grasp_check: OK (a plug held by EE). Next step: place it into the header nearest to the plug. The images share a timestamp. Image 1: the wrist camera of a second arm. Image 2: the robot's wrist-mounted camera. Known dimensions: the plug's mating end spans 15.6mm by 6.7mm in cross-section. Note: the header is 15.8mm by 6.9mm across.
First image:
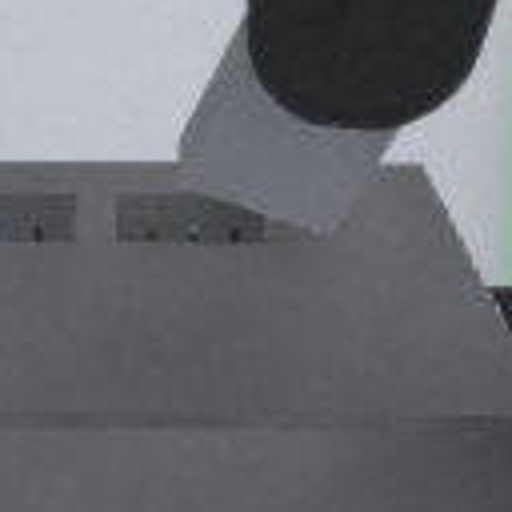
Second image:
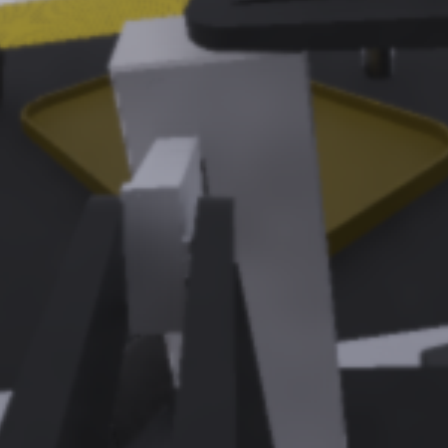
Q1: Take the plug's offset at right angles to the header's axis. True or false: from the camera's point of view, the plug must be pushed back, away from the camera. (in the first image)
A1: False
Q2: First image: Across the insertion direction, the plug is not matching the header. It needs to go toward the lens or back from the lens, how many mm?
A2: Toward the lens, 1 mm.
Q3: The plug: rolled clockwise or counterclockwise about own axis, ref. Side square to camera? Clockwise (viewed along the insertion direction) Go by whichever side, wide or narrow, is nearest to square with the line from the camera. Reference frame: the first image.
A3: Counterclockwise
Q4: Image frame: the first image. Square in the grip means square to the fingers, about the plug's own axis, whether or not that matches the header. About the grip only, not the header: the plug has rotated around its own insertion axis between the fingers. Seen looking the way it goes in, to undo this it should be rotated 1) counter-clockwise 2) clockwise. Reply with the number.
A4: 2
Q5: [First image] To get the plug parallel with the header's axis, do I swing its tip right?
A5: Yes
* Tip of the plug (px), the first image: (250, 190)
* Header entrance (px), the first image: (194, 217)
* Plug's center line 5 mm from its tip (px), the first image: (272, 152)
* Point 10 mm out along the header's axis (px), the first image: (198, 135)
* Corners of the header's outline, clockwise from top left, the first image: (115, 193), (267, 193), (279, 243), (115, 242)
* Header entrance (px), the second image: (190, 200)
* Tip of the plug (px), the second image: (181, 186)
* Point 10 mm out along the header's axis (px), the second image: (185, 248)
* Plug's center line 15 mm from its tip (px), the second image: (166, 227)
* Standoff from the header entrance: 3 mm
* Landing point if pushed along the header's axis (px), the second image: (182, 173)
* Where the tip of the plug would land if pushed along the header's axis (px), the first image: (248, 214)
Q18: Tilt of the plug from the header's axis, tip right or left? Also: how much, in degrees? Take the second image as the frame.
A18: 5° right
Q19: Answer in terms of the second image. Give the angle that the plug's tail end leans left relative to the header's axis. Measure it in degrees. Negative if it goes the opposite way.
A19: 5
